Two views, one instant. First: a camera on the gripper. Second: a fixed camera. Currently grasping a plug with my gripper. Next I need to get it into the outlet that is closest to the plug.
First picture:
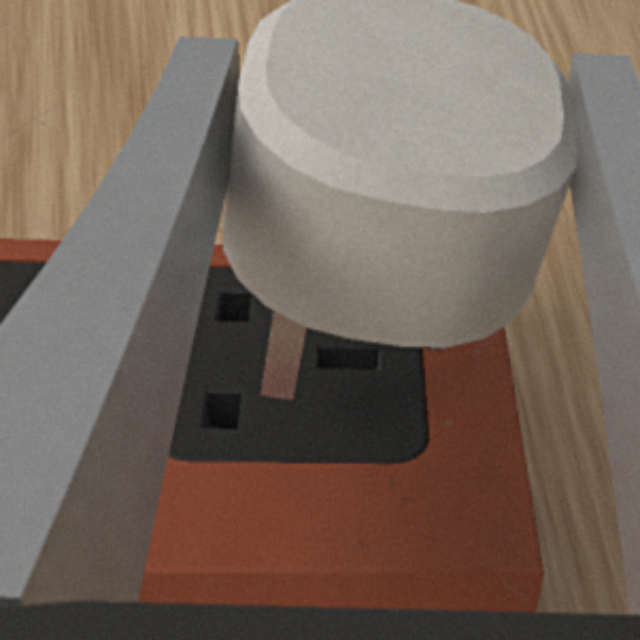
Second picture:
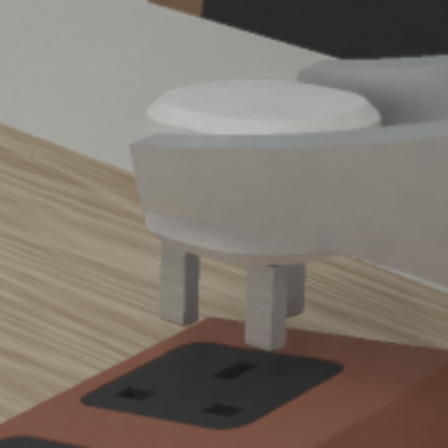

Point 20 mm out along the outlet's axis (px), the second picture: [197, 282]
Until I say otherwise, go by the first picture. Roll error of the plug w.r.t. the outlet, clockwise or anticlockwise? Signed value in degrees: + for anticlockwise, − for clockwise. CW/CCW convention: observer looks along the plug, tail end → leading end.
-3
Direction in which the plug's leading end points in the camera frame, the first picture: [-0.21, 0.74, 0.64]
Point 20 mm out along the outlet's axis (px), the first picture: [298, 242]
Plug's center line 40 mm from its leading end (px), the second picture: [262, 110]
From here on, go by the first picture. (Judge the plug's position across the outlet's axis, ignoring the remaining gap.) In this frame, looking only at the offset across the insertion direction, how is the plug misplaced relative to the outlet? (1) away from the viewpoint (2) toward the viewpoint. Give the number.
2
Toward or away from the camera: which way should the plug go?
Away from the camera
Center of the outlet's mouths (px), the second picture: [211, 383]
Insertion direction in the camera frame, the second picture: [0.15, 0.88, 0.44]
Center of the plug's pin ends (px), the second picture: [255, 324]
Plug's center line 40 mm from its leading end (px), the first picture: [414, 88]
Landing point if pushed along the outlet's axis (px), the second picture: [261, 372]
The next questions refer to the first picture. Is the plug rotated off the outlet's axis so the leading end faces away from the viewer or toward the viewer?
Away
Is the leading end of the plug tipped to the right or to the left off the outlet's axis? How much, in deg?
Left, 7°
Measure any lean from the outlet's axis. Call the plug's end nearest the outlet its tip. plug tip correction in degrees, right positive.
7
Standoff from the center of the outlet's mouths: 9.7 mm
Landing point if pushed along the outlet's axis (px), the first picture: [354, 384]
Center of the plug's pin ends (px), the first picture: [357, 330]
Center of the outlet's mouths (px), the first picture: [296, 355]
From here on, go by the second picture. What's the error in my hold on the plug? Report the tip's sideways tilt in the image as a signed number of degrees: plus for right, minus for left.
-9°
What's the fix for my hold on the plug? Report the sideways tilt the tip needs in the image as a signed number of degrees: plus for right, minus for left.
9°
